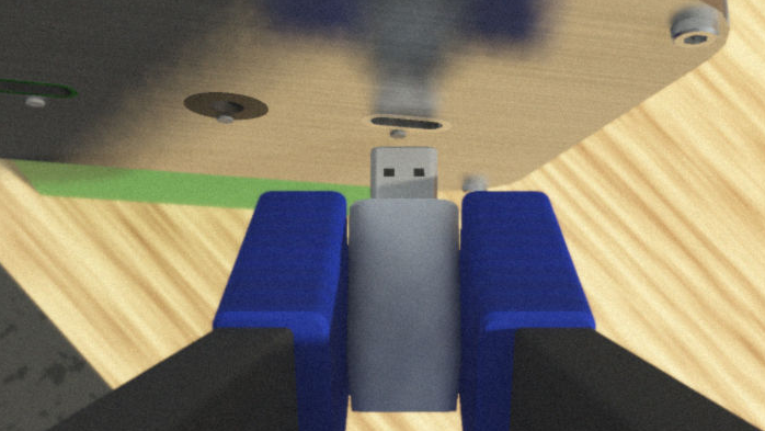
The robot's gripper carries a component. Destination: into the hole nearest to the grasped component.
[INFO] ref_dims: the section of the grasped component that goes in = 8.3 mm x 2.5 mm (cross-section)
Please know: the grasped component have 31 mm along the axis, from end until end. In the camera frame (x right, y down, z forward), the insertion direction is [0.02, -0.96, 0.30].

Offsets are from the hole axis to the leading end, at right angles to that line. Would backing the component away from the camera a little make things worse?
Yes
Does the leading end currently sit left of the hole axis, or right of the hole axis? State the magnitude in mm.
0 mm
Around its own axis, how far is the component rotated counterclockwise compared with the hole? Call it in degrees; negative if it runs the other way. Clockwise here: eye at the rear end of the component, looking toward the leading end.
13
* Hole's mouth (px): [406, 123]
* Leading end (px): [404, 148]
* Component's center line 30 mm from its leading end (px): [404, 401]
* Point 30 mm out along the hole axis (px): [401, 381]
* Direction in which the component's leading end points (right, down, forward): [0.00, -0.96, 0.29]
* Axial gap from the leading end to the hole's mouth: 2 mm
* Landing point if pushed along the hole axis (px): [404, 132]
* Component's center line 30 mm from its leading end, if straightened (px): [398, 401]
